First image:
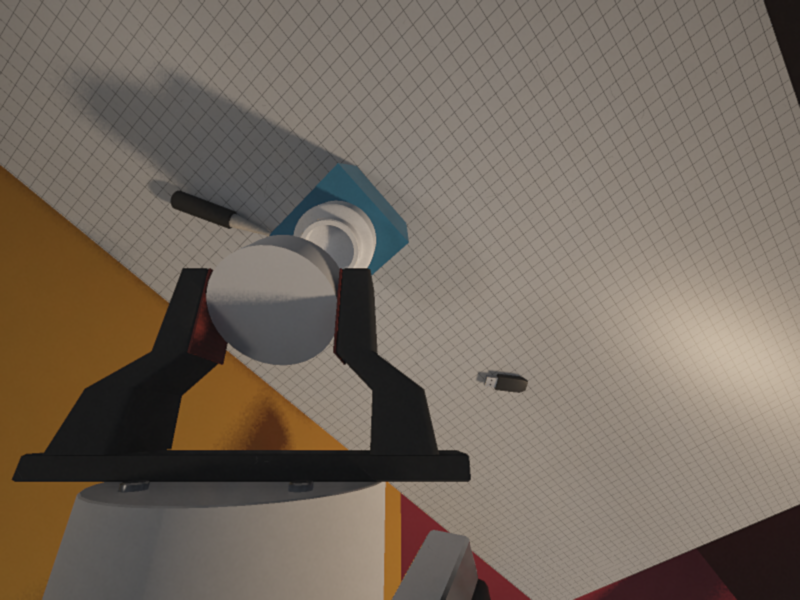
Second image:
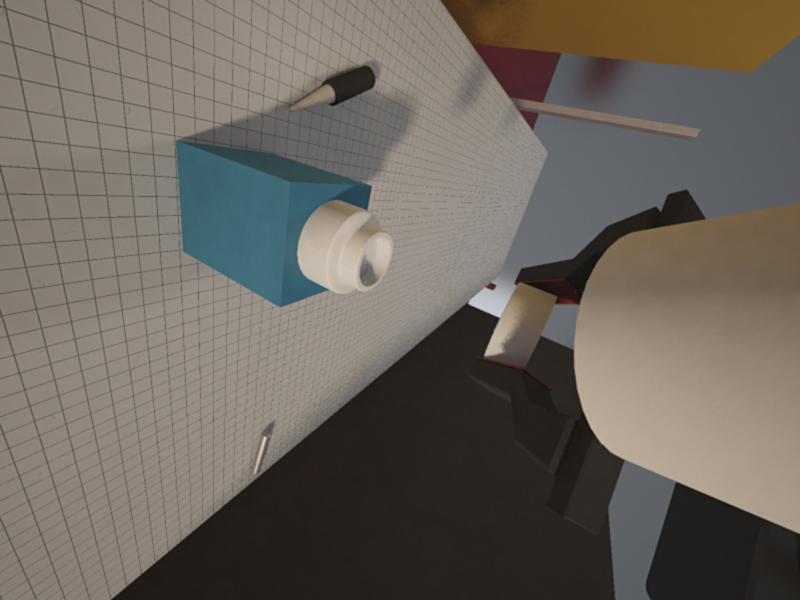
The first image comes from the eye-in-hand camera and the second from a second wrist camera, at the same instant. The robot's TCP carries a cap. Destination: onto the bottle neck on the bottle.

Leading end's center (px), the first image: x=290, y=291
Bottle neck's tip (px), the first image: x=328, y=250
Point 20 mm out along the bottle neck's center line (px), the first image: x=320, y=259
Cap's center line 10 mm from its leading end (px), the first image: x=280, y=302
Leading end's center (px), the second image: x=501, y=322
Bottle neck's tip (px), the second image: x=375, y=262
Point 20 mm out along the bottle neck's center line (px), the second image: x=408, y=276
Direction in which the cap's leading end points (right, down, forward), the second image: [-0.84, -0.40, 0.37]
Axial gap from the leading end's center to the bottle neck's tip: 6.92 cm
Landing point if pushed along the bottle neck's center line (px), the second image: x=375, y=266
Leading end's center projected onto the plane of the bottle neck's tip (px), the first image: x=331, y=246
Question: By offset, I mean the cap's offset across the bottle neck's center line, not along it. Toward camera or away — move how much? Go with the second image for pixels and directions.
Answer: 1.3 mm toward the camera.
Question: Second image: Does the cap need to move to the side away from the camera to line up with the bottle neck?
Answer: No
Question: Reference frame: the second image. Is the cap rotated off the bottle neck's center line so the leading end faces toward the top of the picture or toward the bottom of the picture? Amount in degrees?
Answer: 0°
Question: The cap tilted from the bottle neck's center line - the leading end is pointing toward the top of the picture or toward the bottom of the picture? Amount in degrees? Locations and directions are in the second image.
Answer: 0°
